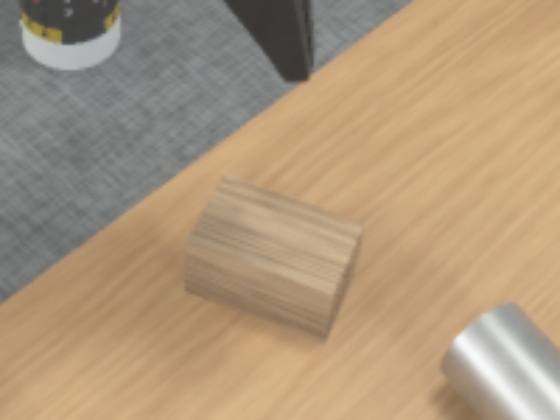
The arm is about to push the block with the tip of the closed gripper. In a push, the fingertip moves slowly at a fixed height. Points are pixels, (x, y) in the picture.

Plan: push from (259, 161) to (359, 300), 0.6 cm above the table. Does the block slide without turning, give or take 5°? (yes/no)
no

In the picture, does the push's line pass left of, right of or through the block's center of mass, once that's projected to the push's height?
Right of it

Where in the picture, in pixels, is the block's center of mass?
(273, 257)

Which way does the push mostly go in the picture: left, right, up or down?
down
